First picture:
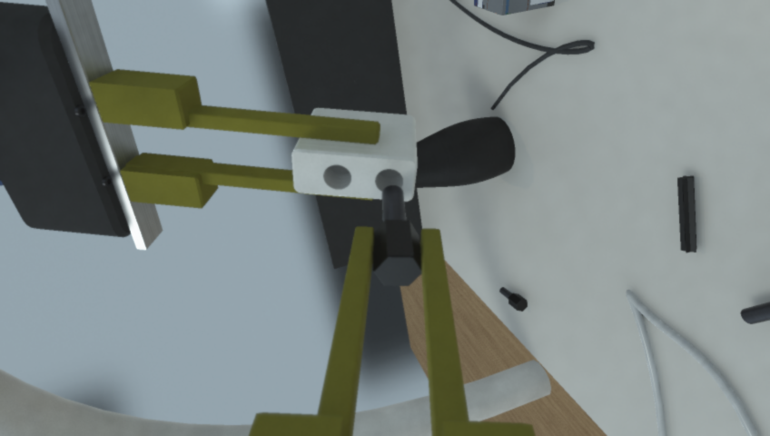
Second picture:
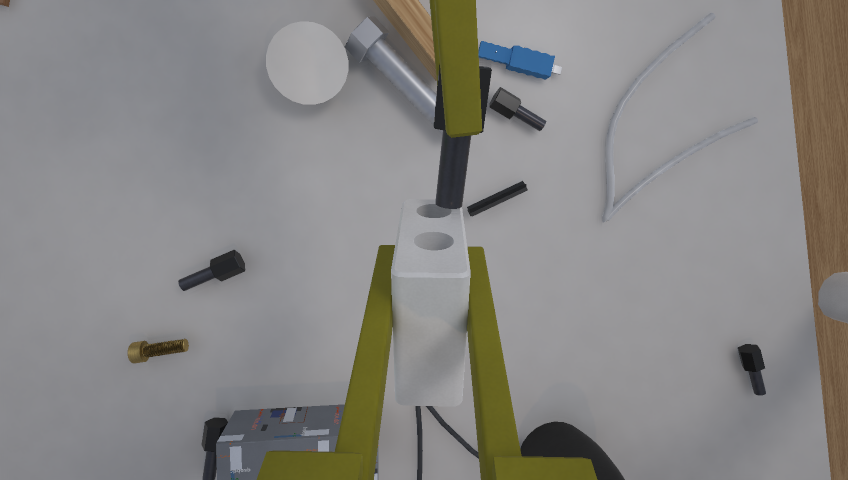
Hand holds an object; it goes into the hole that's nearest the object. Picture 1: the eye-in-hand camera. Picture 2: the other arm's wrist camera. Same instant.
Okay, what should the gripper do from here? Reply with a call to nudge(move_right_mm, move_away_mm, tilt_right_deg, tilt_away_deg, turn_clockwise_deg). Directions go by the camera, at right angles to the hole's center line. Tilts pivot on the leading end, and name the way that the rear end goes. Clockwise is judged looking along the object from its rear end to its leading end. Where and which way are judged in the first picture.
nudge(-1.8, -5.1, -4, -5, 0)

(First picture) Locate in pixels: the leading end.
x=392, y=193

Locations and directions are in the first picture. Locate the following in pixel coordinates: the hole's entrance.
x=389, y=181

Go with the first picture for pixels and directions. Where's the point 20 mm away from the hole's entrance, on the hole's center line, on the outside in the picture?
x=387, y=207

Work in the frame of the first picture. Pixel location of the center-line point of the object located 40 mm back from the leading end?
x=397, y=261

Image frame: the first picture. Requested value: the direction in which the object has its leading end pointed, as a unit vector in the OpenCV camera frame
[-0.03, -0.65, 0.76]

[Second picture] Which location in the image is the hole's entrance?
x=433, y=210

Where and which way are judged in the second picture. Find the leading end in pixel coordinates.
x=448, y=204

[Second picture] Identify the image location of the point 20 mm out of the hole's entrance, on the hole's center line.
x=434, y=154

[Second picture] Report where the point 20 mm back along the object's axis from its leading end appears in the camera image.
x=455, y=146

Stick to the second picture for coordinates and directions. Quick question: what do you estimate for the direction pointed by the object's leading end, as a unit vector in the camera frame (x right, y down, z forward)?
[-0.09, 0.92, 0.39]

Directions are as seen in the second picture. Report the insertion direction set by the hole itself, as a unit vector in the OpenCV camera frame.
[-0.01, 0.89, 0.46]

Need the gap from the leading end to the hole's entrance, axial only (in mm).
1.7 mm

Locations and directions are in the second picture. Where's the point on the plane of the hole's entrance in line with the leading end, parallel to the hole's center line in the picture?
x=448, y=208

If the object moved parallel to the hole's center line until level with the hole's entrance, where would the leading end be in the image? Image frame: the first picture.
x=392, y=191

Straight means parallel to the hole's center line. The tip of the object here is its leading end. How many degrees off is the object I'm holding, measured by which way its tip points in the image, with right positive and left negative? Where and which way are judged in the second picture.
-5°

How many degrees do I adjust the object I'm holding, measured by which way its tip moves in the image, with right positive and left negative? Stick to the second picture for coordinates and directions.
5°

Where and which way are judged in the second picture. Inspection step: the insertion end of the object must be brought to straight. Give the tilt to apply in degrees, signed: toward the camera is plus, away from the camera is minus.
-5°

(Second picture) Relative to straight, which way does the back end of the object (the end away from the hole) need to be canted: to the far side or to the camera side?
Camera side
